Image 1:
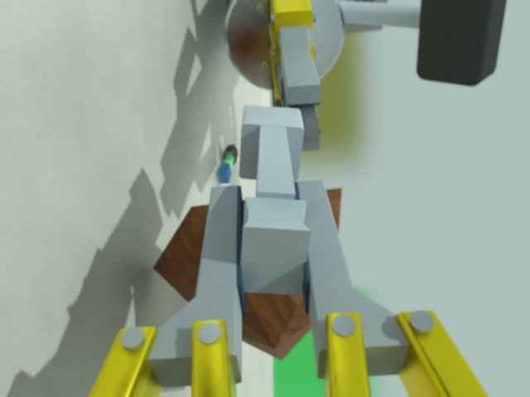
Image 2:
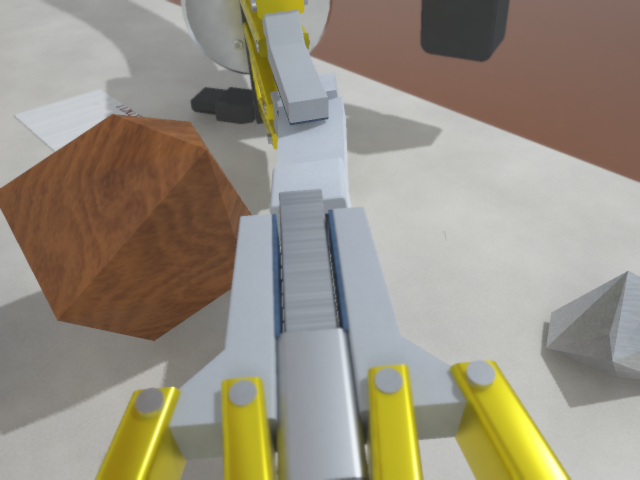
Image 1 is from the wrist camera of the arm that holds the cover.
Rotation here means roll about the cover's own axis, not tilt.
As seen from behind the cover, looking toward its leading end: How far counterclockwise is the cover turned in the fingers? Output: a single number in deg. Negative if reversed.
-8
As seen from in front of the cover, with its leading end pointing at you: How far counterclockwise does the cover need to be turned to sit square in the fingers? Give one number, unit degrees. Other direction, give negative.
-8
